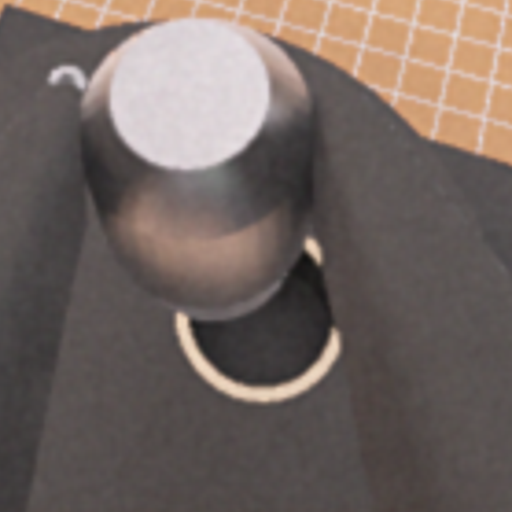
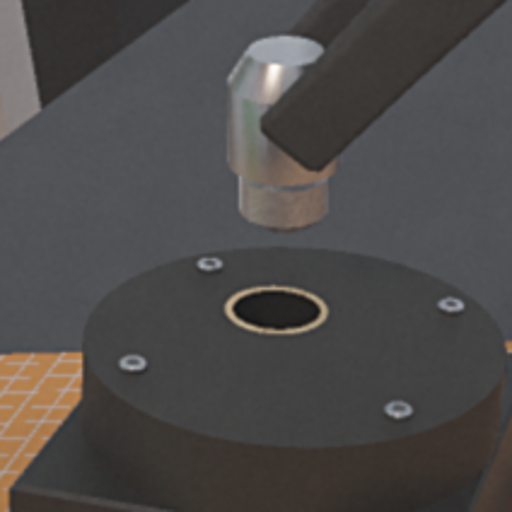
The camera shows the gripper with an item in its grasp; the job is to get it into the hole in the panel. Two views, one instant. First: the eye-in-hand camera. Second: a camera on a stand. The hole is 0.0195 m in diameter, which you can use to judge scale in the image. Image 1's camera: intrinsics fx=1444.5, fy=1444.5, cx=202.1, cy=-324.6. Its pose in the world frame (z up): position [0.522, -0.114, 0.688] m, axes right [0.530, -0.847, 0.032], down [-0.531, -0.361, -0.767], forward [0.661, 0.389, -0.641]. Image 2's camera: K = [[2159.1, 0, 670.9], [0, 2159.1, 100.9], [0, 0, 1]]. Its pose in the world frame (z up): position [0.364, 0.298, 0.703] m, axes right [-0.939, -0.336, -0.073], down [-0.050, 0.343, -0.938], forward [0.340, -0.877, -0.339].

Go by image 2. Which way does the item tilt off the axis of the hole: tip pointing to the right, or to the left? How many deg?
3° right
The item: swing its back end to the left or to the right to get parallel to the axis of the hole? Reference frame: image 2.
Right
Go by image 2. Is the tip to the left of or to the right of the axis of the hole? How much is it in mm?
0.3 mm right
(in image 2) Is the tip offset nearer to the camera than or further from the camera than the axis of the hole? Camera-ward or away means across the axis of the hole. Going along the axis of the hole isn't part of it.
Nearer
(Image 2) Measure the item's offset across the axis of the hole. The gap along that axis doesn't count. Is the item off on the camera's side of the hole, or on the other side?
the camera's side
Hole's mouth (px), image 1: [261, 308]
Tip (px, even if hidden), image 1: [215, 245]
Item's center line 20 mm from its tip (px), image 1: [203, 174]
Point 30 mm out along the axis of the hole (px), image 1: [260, 230]
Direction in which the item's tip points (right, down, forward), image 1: [0.07, 0.67, 0.74]
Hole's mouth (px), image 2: [276, 309]
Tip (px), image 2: [284, 219]
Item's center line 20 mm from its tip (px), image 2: [285, 135]
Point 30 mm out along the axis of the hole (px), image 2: [284, 186]
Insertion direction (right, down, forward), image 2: [-0.12, 0.92, 0.36]
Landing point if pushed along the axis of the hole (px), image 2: [277, 321]
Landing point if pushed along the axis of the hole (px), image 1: [220, 307]
